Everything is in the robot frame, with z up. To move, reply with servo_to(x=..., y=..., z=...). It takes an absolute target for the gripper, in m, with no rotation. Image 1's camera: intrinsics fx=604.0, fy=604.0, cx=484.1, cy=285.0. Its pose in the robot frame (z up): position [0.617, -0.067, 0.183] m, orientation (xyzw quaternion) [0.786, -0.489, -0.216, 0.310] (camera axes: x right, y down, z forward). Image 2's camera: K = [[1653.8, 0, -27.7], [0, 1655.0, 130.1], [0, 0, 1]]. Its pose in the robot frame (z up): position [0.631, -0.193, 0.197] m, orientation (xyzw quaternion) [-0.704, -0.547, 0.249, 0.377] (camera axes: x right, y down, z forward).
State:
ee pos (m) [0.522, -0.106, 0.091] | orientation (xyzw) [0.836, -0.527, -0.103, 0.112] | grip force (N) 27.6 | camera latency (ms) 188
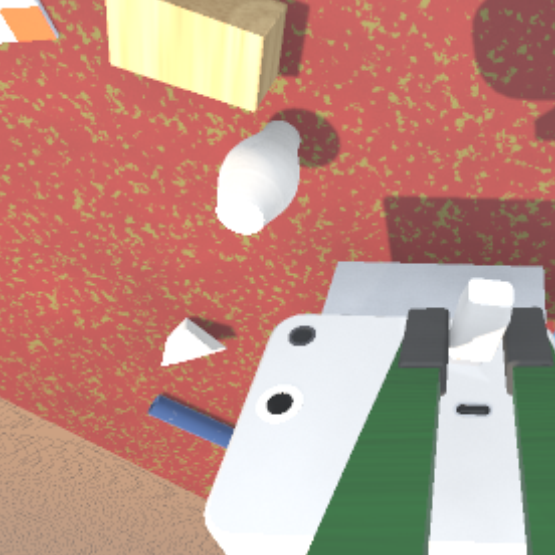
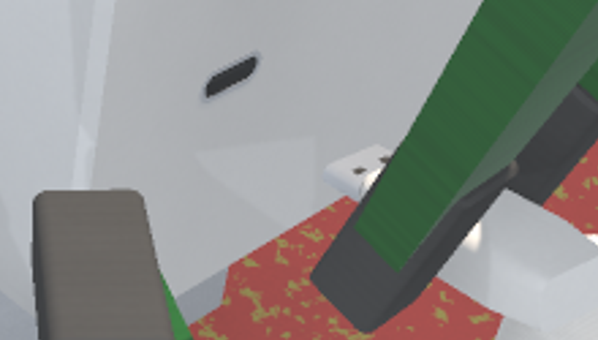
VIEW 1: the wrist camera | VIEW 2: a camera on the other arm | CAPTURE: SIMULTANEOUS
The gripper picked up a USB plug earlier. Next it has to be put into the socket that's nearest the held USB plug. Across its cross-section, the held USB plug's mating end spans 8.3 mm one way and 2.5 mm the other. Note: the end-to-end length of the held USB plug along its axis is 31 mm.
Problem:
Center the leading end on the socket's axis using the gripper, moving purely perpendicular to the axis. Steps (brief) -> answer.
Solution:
Now at [0.522, -0.106, 0.091]
Move by [0.001, -0.002, 0.003]
x: 0.522 + 0.001 = 0.523
y: -0.106 - 0.002 = -0.108
z: 0.091 + 0.003 = 0.094
Final answer: servo_to(x=0.523, y=-0.108, z=0.094)
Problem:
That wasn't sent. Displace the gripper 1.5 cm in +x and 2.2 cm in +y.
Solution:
servo_to(x=0.537, y=-0.084, z=0.091)
